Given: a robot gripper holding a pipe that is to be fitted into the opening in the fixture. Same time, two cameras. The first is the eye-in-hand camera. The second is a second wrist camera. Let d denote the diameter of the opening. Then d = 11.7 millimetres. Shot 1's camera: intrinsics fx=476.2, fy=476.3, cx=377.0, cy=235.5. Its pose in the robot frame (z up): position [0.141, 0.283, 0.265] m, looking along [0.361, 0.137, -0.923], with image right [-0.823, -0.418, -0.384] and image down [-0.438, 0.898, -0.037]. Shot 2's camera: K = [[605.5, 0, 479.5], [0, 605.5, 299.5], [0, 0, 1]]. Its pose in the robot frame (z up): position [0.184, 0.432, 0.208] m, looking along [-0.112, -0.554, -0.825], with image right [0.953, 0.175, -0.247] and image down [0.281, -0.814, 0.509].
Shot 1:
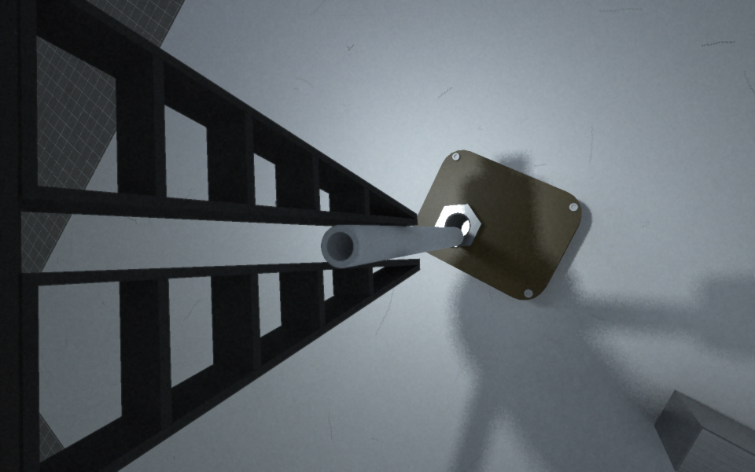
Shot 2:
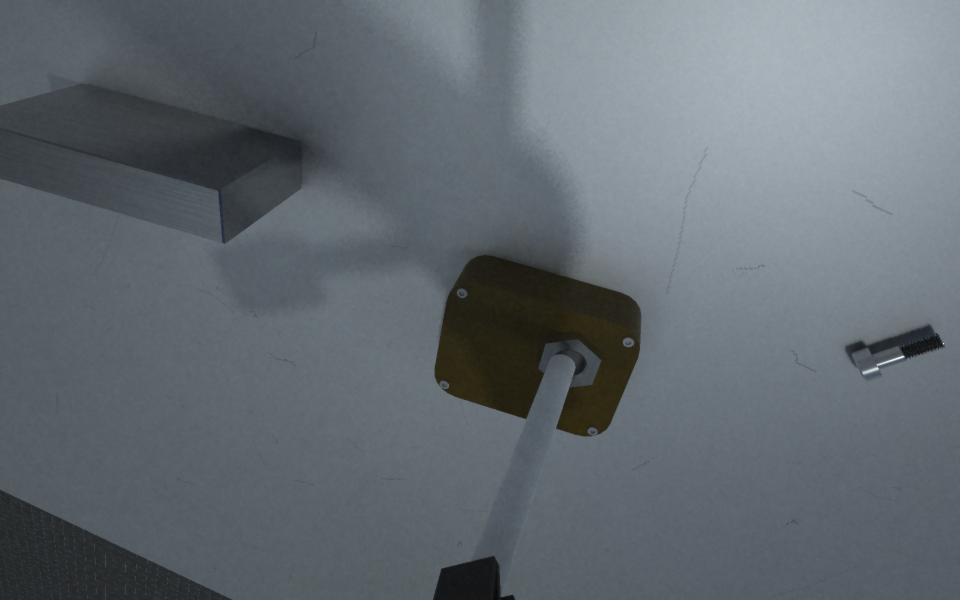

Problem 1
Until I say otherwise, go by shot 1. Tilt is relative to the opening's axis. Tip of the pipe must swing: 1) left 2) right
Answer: 2
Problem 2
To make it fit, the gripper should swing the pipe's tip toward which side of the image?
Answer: Right
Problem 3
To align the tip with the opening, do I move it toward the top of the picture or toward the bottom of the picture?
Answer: up
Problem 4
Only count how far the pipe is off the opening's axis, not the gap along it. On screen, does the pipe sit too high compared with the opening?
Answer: No
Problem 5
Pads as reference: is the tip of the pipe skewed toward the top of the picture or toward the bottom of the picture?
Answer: up
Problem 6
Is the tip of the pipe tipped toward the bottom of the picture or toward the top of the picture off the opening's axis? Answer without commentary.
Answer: up
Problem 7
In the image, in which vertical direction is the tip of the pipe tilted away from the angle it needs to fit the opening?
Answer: Up
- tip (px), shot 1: (453, 236)
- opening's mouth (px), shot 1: (457, 225)
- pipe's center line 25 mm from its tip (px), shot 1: (443, 237)
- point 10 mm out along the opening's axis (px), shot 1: (452, 224)
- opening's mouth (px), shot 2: (569, 364)
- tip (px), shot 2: (562, 365)
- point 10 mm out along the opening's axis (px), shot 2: (565, 381)
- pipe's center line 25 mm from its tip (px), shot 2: (546, 409)
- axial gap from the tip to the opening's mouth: 9 mm
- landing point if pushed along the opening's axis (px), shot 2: (565, 351)
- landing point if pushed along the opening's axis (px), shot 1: (457, 237)
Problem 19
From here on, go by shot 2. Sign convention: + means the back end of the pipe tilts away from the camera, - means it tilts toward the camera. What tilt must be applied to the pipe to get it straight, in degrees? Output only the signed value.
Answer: +2
